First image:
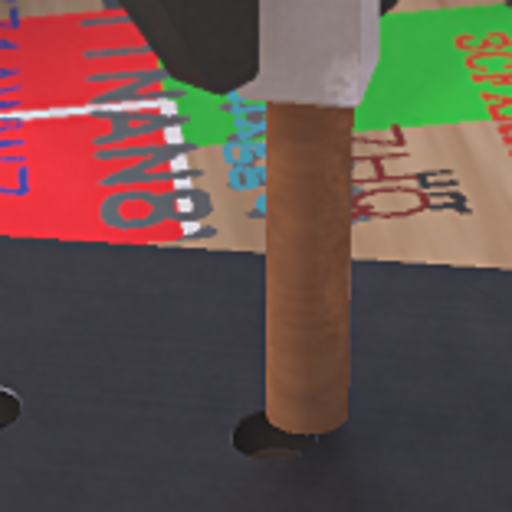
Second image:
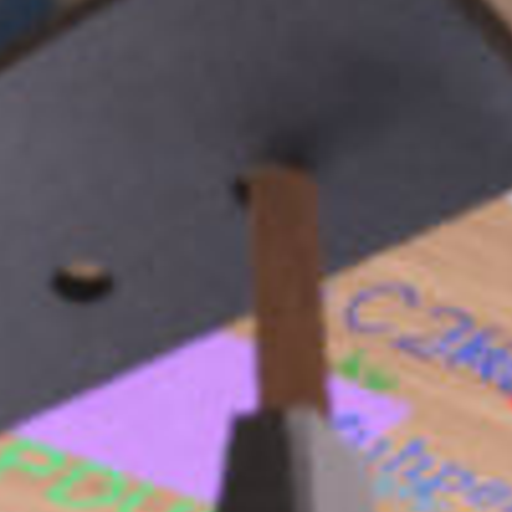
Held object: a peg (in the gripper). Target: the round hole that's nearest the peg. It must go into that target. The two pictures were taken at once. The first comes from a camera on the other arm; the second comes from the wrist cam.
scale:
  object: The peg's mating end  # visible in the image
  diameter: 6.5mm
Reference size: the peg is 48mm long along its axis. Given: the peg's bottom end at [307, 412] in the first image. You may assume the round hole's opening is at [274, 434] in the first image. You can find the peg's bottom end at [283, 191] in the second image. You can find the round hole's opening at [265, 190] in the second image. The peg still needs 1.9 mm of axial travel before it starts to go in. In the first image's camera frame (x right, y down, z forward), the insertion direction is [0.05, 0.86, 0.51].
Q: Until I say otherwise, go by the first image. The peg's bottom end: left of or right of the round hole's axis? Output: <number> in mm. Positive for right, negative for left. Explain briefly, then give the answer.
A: Tip at [307, 412], round hole at [274, 434]
Gap along the axis ≈ 1.9 mm
Pushed straight in, it lands at [307, 432]
Its miss has a component of 33.6 px right
Scale that way ≈ 12.6 px/mm
Offset = 33.6 / 12.6 = 2.7 mm
=> +2.7

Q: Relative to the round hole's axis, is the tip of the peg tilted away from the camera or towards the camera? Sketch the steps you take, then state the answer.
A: If it were straight, the peg would be seen about 56° from end-on
It's seen about 58° from end-on
Its rear end leans 58 - 56 = 2° away from the camera, so its tip points towards the camera
=> Towards
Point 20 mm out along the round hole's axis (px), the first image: [264, 215]
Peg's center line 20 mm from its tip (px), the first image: [309, 185]
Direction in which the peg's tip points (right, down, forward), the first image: [0.01, 0.88, 0.47]
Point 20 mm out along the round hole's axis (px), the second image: [273, 364]
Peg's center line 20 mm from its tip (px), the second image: [291, 361]
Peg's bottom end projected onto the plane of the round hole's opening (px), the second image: [282, 176]
